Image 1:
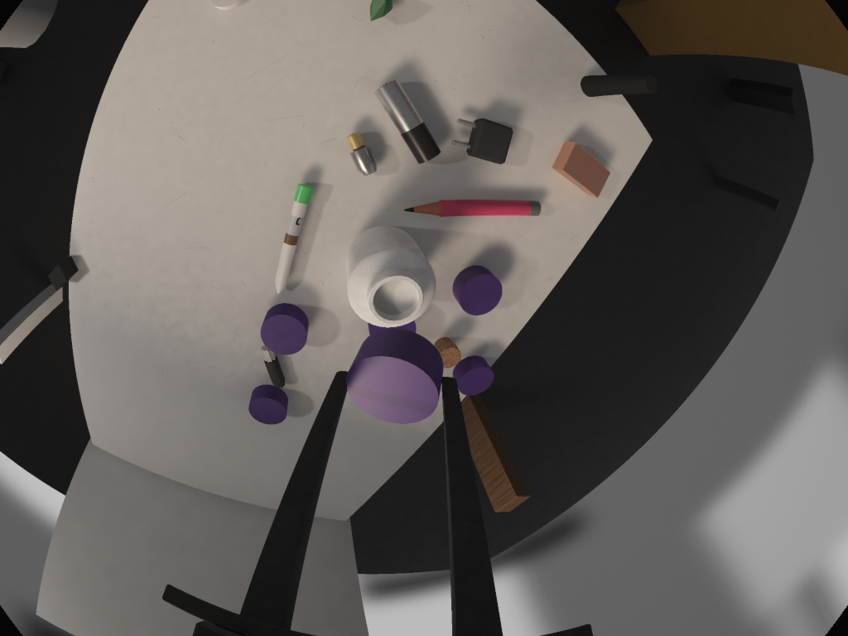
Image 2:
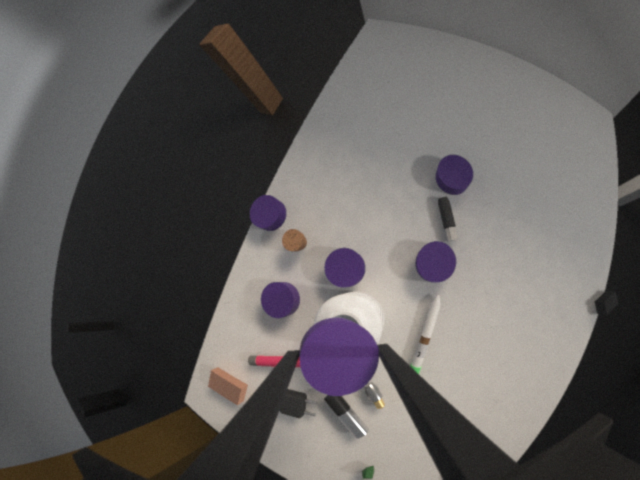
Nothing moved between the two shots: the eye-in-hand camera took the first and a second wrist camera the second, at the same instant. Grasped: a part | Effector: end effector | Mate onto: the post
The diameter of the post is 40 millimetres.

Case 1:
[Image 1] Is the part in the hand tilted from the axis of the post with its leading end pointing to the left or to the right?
Right
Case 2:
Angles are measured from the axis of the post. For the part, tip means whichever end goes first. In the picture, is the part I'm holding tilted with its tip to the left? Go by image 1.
No
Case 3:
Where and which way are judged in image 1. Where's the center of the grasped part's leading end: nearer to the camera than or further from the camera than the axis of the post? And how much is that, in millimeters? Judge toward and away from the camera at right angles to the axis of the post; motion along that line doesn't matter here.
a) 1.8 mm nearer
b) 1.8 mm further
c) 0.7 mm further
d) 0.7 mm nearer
a
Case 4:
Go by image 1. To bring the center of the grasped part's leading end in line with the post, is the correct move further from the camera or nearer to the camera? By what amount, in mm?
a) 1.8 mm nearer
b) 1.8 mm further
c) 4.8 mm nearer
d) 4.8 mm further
b
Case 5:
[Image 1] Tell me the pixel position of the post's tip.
[396, 300]
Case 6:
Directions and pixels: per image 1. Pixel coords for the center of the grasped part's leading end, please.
[400, 364]
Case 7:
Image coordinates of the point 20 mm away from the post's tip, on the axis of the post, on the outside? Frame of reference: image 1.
[401, 315]
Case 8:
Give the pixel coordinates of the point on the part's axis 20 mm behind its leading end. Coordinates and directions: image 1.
[391, 390]
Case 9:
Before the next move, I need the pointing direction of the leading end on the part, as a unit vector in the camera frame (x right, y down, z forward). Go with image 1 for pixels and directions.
[0.15, -0.53, 0.84]
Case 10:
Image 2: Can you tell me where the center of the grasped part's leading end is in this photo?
[334, 351]
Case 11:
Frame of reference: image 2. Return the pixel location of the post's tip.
[343, 332]
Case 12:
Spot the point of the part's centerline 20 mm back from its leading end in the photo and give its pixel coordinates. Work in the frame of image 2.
[339, 359]
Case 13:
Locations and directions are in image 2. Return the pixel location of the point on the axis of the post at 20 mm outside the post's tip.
[338, 336]
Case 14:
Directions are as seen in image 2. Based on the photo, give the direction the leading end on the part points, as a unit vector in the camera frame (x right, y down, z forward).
[-0.09, 0.21, 0.97]
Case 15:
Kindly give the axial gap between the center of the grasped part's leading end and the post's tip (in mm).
68.0 mm
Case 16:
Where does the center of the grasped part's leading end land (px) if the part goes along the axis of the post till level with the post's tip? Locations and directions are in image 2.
[352, 331]
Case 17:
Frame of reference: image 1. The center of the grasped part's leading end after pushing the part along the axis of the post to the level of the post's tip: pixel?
[384, 302]
